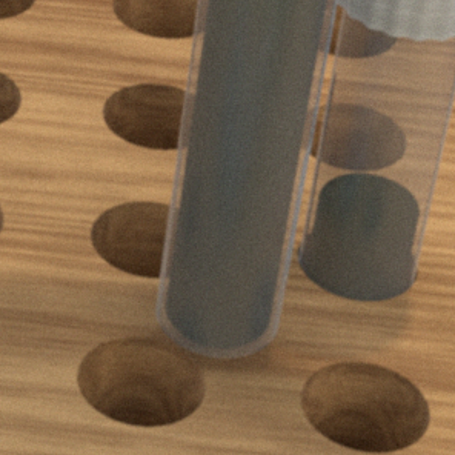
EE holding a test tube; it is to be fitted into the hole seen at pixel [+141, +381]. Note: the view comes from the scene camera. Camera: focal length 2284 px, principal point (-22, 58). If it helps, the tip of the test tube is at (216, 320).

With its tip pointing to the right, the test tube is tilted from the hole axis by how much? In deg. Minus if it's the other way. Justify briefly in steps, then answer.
Tip at (216, 320)
50 mm back along its center line: (261, 40)
If it were straight, that would be at (259, 42)
The difference has a component of 1.1 px to the right
At about 7.51 px/mm, that's 1.1 / 7.51 = 0.1 mm
Its tail end leans asin(0.1 / 50) = 0° that way
=> 0
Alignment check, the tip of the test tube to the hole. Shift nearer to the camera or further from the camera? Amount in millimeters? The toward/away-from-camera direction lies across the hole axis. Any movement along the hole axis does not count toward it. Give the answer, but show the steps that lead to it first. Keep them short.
Tip at (216, 320), hole at (141, 381)
Gap along the axis ≈ 4.1 mm
Pushed straight in, it lands at (213, 341)
Its miss has a component of 50.5 px further from the camera
Scale that way ≈ 4.64 px/mm
Offset = 50.5 / 4.64 = 10.9 mm
=> Nearer, 10.9 mm
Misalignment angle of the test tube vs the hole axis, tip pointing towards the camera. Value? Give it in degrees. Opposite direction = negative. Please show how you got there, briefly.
If it were straight, the test tube would be seen about 49° from end-on
It's seen about 49° from end-on
Its tail end leans 49 - 49 = 0°
=> 0
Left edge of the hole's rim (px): (77, 371)
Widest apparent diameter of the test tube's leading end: 111 px
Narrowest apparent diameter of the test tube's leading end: 72 px
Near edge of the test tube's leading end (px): (211, 357)
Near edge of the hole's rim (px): (134, 425)
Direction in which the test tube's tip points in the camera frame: [-0.06, 0.82, 0.57]
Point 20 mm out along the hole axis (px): (155, 276)
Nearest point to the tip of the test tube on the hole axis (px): (144, 360)
